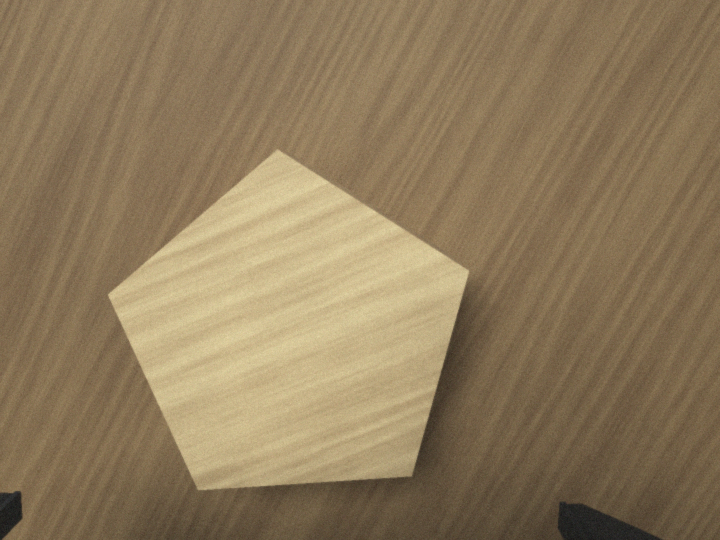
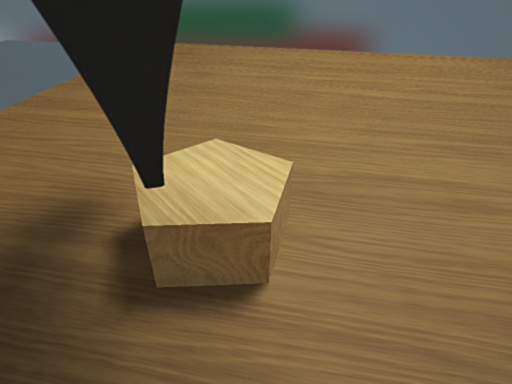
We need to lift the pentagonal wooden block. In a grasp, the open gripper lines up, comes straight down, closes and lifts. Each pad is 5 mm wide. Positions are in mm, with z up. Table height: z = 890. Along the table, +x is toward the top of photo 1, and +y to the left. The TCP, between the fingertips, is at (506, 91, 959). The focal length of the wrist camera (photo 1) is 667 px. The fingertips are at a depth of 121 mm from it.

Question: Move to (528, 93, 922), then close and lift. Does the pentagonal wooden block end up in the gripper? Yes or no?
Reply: Yes
